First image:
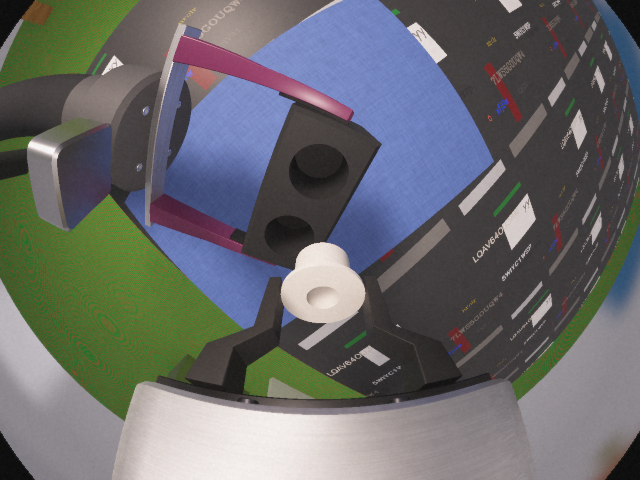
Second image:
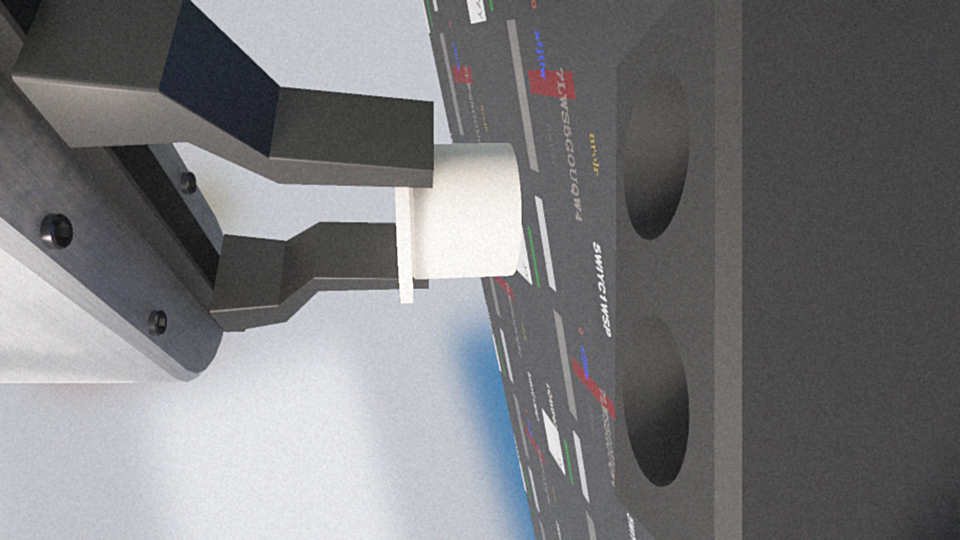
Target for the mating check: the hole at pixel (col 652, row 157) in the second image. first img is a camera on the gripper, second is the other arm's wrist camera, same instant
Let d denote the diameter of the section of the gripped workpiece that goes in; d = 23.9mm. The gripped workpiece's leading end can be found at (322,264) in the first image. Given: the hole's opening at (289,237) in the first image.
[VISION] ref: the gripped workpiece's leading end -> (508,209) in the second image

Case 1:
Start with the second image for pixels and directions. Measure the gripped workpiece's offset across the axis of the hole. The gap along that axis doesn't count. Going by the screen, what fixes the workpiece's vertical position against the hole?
Bring it higher

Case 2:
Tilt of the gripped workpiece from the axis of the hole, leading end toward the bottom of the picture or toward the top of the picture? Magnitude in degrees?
up, 2.9°

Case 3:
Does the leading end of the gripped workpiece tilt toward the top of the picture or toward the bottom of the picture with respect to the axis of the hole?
up

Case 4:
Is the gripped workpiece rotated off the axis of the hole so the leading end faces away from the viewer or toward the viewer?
away

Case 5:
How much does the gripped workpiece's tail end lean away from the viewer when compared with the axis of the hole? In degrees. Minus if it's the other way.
-1.7

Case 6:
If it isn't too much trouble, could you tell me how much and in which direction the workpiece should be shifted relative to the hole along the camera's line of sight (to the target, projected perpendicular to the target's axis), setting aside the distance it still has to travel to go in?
14 mm toward the camera
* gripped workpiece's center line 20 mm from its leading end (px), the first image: (323,298)
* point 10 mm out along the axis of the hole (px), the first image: (287,249)
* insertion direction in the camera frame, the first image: [0.00, -0.59, 0.81]
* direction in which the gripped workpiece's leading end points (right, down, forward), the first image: [0.00, -0.55, 0.84]
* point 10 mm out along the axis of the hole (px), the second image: (590,155)
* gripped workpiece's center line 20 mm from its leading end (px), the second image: (397,213)
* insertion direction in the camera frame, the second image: [1.00, 0.01, 0.09]
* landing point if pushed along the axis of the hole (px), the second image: (618,212)
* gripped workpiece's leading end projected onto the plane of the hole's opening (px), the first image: (322,237)

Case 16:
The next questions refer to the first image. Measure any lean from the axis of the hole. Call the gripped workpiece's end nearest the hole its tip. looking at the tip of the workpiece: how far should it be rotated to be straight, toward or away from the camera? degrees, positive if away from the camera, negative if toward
-3.3°

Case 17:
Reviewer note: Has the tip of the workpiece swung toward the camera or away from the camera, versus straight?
The tip has swung 3.3° away from the camera.
